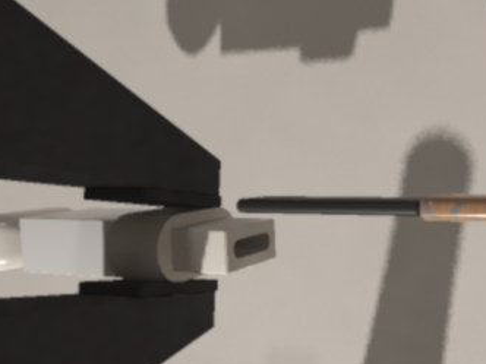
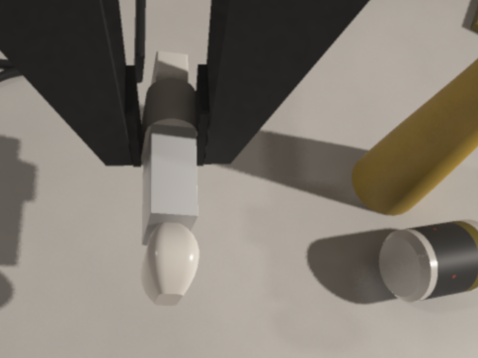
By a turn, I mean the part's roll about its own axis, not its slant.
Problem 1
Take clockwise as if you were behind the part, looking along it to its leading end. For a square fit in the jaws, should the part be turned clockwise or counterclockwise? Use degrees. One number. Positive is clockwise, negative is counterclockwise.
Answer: -9
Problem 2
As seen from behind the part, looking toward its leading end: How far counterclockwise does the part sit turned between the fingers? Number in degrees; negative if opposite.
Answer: -9
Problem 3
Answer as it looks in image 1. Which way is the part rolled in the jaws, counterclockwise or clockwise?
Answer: counterclockwise
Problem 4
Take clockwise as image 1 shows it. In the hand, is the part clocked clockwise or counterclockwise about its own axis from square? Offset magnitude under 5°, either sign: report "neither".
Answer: counterclockwise
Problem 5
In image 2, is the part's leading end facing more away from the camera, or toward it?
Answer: away
